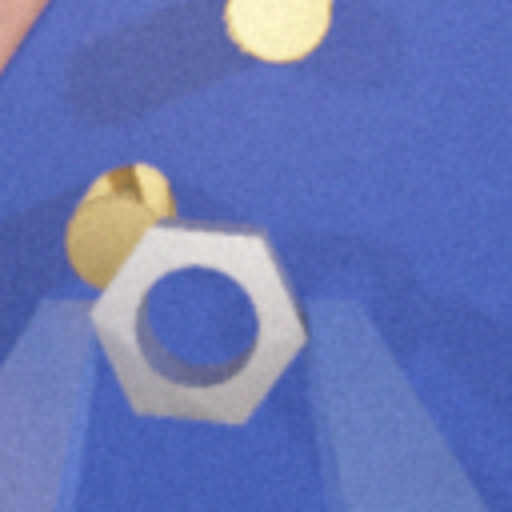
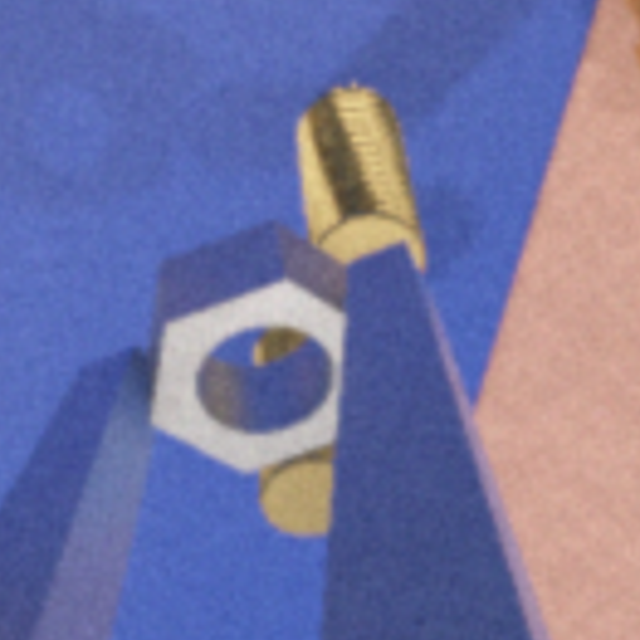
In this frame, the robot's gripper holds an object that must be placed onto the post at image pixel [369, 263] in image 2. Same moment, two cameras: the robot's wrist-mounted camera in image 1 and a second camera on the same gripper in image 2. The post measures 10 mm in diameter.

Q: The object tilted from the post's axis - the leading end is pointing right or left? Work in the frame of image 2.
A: left
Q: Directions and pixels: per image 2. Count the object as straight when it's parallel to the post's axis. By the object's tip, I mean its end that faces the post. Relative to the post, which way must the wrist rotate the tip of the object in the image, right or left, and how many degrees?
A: Right, 5 degrees
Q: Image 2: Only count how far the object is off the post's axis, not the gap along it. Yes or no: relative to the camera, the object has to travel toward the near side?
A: No
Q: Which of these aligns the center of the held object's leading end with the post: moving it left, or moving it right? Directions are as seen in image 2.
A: right
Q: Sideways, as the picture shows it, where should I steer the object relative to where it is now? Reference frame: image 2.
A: Further right
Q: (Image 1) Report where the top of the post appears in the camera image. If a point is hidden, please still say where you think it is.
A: [115, 244]
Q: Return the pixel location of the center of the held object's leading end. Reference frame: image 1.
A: [205, 308]
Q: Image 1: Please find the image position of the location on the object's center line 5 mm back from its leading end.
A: [200, 318]
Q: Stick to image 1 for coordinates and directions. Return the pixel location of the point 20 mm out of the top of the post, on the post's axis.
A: [94, 291]
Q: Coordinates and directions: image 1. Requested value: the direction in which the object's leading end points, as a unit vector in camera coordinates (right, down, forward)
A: [0.08, -0.14, 0.99]
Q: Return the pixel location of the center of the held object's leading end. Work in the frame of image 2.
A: [254, 313]
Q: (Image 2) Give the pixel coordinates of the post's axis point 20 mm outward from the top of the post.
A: [391, 416]
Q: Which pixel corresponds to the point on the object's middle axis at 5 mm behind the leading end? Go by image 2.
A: [260, 351]
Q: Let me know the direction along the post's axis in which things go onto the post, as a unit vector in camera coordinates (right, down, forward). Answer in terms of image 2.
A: [-0.10, -0.55, 0.83]
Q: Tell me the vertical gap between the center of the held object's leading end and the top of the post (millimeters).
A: 7.1
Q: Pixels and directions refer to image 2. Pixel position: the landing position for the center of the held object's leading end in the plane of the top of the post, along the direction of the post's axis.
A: [252, 262]
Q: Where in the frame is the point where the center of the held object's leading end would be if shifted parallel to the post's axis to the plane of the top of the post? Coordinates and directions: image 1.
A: [206, 290]
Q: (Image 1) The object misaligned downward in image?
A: Yes
